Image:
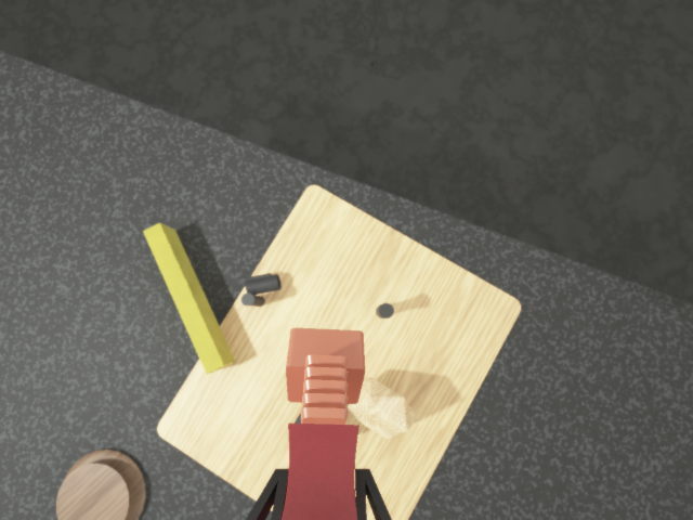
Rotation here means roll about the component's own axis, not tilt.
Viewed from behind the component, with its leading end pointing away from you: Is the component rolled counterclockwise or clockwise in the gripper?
Clockwise
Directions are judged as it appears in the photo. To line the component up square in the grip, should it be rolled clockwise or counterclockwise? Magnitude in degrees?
Counterclockwise, 5°
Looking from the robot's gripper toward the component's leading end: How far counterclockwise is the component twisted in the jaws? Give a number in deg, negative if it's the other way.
-5
